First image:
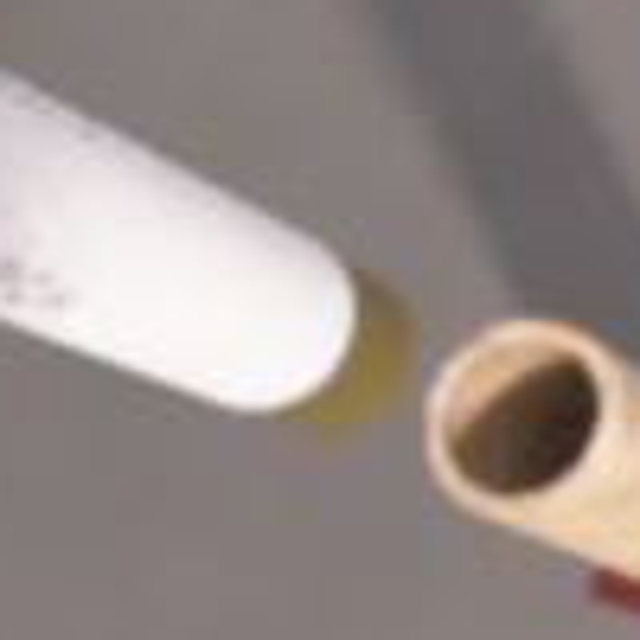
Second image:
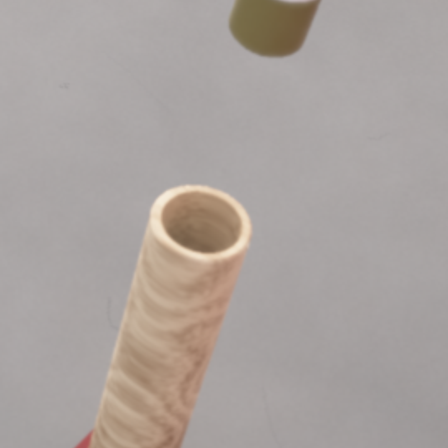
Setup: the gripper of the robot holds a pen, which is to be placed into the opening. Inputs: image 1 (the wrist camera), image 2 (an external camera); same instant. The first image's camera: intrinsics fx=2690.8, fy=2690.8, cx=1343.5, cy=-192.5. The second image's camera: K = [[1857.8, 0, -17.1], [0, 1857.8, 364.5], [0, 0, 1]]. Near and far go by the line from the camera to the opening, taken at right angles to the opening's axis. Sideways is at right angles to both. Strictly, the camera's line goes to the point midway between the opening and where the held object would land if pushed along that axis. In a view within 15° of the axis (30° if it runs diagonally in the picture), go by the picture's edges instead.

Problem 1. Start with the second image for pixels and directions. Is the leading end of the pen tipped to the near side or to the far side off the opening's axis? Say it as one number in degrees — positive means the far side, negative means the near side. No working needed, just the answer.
0
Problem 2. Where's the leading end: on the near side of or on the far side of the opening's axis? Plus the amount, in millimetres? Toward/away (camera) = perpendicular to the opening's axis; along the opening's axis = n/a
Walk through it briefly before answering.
The second image: leading end at (264, 34), opening at (201, 222)
The first image: leading end at (339, 353), opening at (521, 416)
Let g be the gap along the axis, d the offset away from the second image's camera, and s the offset to the right in the second image
s ≈ 0.9 mm
In the second image it looks 26.6 mm out along the axis: 0.68 g + 0.73 d = 26.6
In the first image it looks 12.1 mm out along the axis: 0.33 g - 0.51 d + 0.79 s = 12.1
Solving: g = 37.2 mm, d = 1.8 mm
Answer: 1.8 mm to the far side
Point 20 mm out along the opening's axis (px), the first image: (438, 370)
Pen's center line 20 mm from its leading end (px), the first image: (200, 290)
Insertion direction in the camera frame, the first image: [0.01, 0.37, 0.93]
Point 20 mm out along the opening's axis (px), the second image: (229, 129)
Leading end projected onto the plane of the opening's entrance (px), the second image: (210, 215)
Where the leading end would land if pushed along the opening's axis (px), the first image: (509, 440)
